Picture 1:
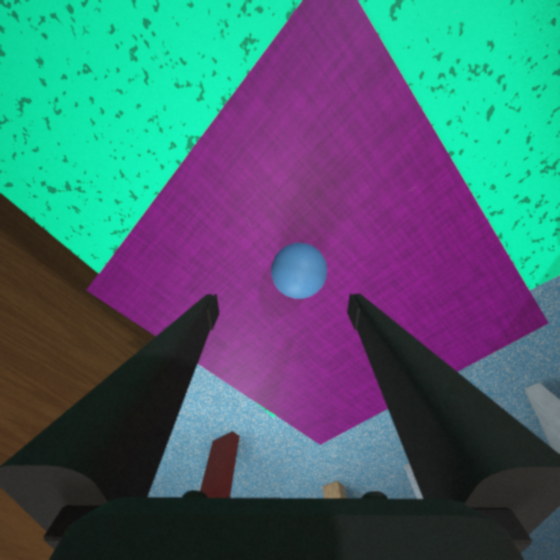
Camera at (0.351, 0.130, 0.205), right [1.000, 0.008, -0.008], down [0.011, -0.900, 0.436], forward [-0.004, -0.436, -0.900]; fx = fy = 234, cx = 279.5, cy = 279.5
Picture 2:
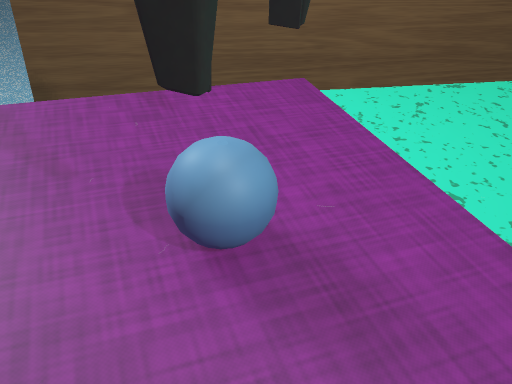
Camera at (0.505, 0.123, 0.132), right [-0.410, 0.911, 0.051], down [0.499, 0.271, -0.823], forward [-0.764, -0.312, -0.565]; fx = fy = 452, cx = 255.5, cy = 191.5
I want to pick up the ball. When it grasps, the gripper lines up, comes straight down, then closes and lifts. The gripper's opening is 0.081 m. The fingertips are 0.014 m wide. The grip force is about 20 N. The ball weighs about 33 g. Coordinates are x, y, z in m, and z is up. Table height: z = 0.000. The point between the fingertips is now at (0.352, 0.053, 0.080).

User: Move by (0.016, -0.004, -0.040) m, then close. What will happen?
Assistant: It slips out of the fingers as they lift.

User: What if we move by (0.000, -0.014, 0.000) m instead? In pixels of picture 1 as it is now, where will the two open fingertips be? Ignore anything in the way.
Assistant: (220, 322) and (345, 321)

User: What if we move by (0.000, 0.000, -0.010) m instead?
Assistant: (222, 295) and (344, 295)
